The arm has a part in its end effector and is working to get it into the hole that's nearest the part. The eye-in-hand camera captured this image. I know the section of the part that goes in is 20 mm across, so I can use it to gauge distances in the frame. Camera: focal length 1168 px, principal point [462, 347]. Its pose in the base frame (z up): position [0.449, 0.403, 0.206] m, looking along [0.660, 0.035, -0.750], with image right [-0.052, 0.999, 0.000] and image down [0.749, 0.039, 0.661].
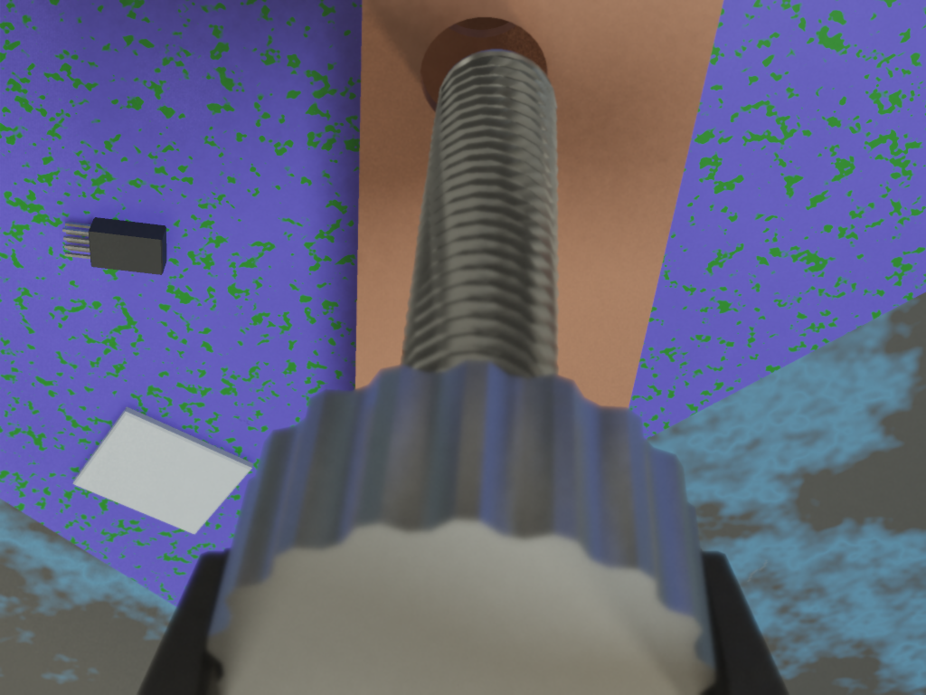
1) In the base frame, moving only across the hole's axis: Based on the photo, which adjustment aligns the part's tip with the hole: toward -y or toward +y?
-y
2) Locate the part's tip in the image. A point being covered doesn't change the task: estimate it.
[496, 100]
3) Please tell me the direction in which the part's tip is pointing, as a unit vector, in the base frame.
[0.00, 0.05, -1.00]
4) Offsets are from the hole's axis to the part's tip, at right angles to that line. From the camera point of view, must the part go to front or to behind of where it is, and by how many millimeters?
To front, 4 mm
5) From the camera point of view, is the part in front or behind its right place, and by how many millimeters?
Behind, 4 mm
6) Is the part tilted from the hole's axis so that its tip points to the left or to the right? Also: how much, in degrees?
3 degrees right
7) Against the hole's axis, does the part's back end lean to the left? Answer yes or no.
Yes
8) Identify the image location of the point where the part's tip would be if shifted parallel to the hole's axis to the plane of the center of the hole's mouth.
[496, 95]
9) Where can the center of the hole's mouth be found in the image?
[483, 76]
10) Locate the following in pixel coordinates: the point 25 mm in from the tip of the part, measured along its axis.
[491, 184]
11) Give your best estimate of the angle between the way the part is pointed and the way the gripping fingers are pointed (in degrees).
3
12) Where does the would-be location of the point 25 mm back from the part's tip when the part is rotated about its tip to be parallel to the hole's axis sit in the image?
[500, 184]
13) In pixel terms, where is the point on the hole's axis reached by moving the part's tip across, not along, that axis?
[484, 81]
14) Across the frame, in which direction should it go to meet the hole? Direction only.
left
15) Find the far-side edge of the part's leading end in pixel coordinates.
[498, 147]
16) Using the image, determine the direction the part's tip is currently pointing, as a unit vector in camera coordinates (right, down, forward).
[0.05, -0.66, 0.75]
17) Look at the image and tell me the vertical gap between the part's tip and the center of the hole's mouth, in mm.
2
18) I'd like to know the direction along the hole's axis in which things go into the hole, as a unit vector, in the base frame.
[0.00, 0.00, -1.00]
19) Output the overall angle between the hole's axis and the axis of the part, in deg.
3
